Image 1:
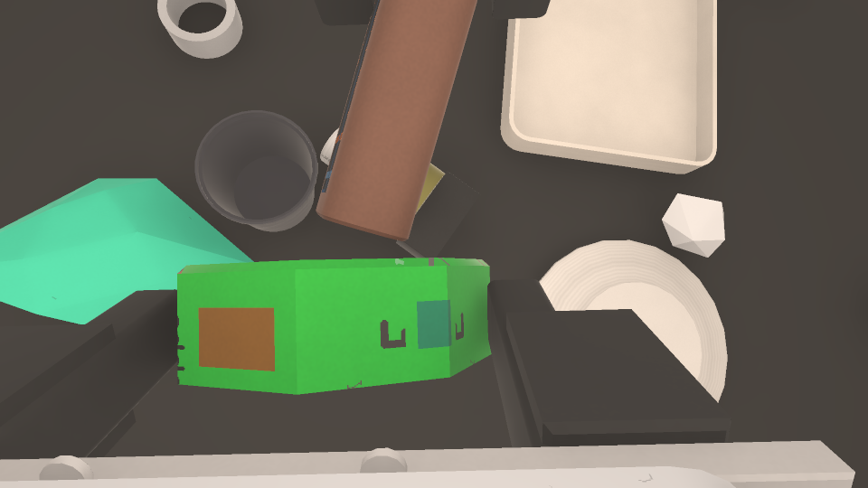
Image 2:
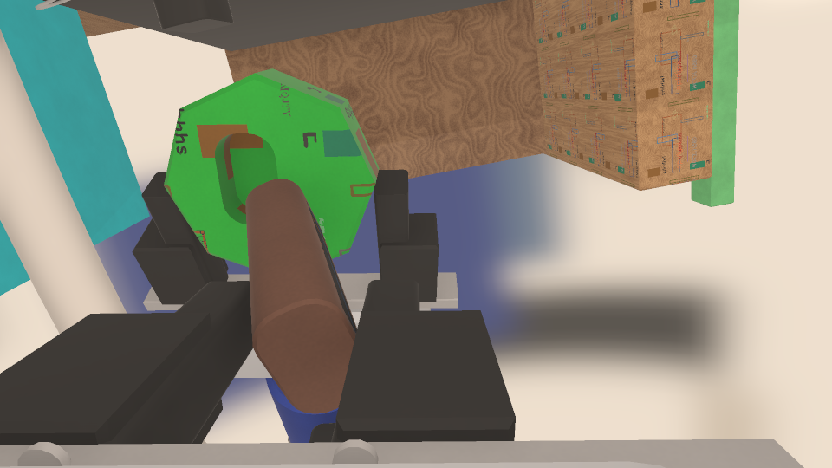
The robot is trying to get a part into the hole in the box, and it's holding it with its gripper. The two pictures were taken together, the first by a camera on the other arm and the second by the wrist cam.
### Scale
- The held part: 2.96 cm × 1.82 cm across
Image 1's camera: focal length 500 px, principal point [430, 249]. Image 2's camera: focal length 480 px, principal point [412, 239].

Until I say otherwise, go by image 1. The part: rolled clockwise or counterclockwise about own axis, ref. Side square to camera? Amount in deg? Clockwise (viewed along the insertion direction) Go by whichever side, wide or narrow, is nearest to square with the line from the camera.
counterclockwise, 9.1 degrees
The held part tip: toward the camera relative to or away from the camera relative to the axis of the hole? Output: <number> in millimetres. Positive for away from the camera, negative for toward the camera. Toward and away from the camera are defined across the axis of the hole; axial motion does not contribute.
-13.8
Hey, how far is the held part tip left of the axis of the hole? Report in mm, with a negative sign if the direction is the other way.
-10.1
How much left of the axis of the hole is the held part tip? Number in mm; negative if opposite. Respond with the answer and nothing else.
-10.1
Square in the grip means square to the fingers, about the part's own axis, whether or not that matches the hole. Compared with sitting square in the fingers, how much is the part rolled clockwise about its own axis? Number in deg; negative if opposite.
-18.0
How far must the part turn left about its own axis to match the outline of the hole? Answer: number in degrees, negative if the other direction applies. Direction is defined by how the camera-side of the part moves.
18.7
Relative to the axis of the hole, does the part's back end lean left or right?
right
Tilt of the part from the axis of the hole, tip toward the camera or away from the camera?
away
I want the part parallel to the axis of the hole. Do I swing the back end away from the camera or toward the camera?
away
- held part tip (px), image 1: [358, 227]
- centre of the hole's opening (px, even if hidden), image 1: [313, 264]
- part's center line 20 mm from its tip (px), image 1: [384, 137]
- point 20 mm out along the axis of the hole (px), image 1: [312, 181]
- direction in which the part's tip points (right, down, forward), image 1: [-0.28, 0.96, 0.04]
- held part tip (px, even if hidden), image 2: [285, 221]
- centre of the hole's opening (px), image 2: [248, 180]
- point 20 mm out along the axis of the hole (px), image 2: [227, 200]
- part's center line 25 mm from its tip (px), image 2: [293, 257]
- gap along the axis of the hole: 7.5 mm
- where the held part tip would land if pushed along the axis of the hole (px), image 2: [291, 213]
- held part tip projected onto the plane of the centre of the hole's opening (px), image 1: [359, 261]
